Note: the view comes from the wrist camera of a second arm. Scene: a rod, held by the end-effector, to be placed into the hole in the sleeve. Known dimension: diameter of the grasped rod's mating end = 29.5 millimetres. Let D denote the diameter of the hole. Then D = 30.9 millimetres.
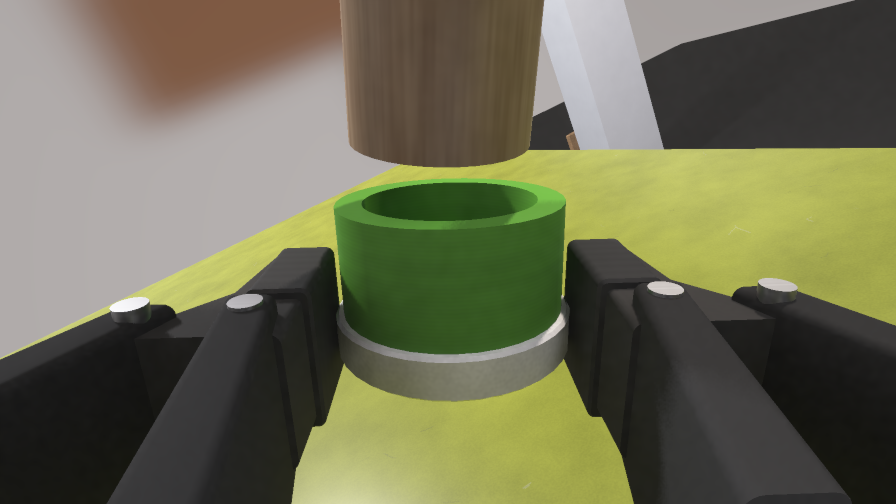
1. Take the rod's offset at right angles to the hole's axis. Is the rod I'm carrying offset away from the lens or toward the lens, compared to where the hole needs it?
It's offset toward the lens.
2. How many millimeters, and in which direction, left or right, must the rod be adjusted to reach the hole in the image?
1.4 mm, right
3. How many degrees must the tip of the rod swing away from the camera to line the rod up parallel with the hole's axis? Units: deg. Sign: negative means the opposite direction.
-9
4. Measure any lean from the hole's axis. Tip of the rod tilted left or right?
Left
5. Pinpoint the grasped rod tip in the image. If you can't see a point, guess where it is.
(439, 139)
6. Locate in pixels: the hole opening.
(449, 198)
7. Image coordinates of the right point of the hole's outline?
(536, 196)
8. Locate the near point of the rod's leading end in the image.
(438, 167)
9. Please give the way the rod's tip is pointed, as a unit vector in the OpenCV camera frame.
[-0.03, 0.89, 0.46]
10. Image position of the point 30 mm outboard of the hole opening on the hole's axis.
(444, 12)
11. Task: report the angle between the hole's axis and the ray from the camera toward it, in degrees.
78
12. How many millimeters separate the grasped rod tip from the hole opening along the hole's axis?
10.6 mm
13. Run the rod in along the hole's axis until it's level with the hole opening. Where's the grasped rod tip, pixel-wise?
(441, 202)
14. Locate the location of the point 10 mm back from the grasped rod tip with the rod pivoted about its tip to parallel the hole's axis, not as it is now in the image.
(437, 75)
